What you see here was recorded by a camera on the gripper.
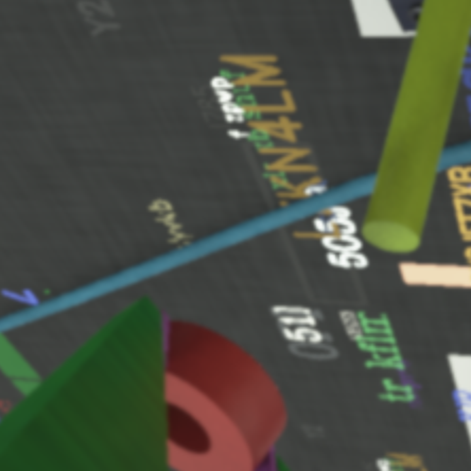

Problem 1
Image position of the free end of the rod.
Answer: x=390, y=236
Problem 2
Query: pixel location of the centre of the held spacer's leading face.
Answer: x=215, y=380
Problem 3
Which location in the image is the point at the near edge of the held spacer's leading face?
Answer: x=228, y=337
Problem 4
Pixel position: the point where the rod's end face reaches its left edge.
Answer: x=362, y=228
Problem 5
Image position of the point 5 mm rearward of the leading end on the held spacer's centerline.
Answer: x=188, y=415
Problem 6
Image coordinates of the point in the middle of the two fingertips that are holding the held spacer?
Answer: x=203, y=388
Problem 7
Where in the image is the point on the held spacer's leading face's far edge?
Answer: x=203, y=418
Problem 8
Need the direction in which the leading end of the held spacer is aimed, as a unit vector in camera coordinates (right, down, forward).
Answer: [0.54, -0.64, 0.55]
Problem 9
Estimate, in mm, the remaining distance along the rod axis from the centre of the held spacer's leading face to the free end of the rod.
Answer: 28.2 mm
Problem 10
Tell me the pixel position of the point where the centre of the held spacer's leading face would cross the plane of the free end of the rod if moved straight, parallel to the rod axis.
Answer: x=287, y=151
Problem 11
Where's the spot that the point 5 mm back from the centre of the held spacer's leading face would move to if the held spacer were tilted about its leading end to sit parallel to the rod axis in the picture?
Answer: x=201, y=425
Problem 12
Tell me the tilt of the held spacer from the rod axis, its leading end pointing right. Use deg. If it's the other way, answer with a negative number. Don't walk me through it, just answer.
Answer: 16.9
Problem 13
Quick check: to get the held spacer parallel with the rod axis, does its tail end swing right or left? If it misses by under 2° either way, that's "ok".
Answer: right
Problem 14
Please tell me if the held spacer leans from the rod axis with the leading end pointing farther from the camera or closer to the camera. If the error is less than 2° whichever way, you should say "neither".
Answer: farther
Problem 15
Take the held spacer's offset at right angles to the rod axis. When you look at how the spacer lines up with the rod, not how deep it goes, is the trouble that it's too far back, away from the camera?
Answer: No
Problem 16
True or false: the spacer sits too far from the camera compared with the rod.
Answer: False
